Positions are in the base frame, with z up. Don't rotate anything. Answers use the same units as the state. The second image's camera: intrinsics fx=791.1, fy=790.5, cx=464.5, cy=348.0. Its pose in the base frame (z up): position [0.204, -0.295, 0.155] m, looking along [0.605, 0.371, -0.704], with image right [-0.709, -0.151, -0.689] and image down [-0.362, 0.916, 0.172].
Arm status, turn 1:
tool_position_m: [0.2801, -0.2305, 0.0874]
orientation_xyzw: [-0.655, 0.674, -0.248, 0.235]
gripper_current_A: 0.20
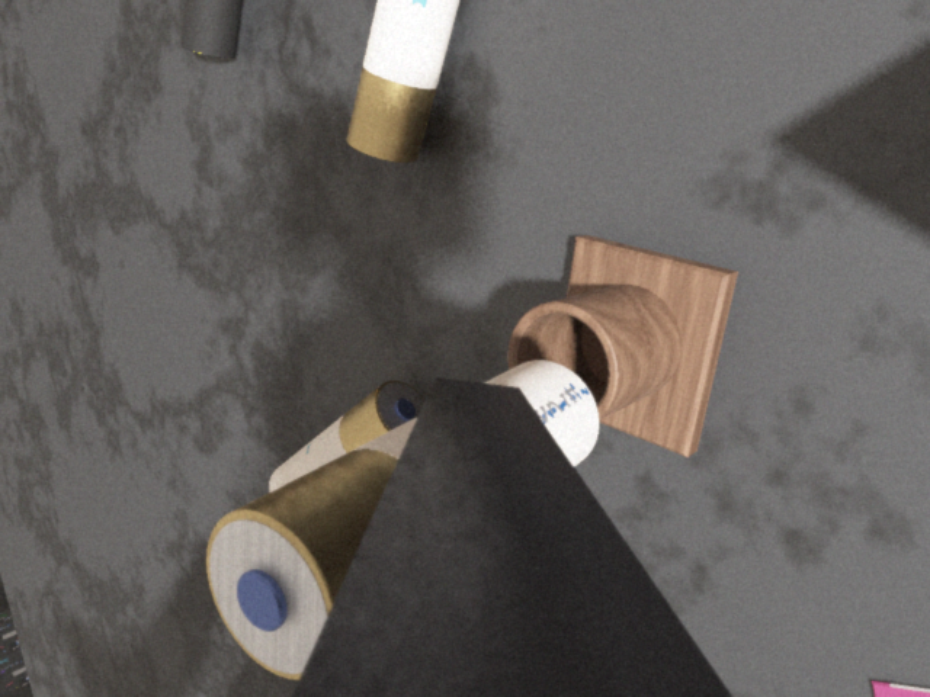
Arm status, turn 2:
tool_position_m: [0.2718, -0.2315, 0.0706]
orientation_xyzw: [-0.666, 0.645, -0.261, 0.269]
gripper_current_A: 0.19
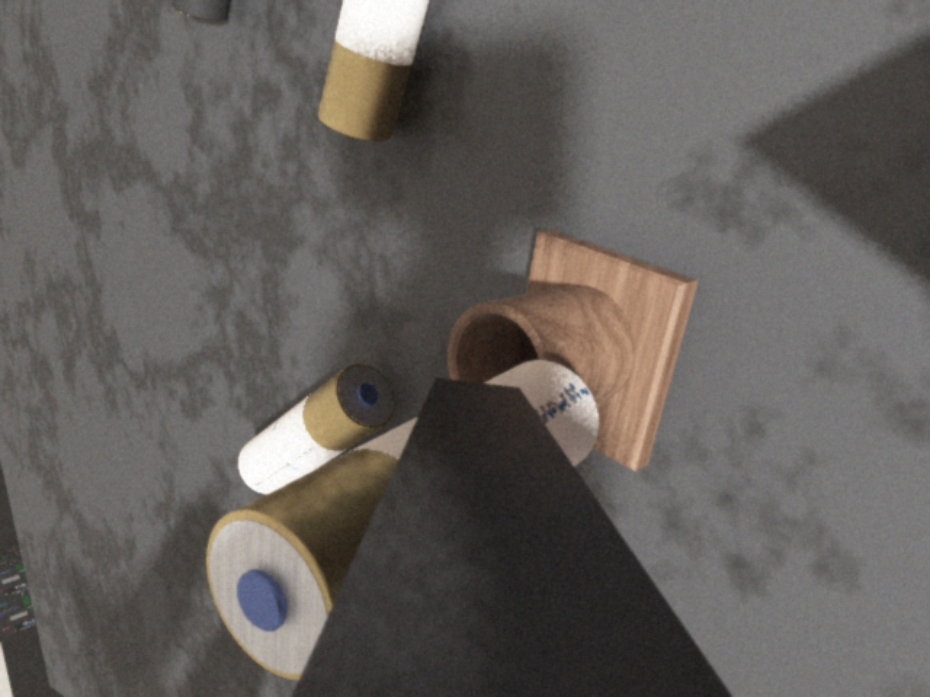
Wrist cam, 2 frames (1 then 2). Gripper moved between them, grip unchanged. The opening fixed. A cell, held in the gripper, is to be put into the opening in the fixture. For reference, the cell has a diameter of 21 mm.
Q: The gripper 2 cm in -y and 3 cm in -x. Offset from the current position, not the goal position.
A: [-0.0300, -0.0200, 0.0000]
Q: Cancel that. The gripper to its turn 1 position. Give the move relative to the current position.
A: [0.0083, 0.0010, 0.0168]
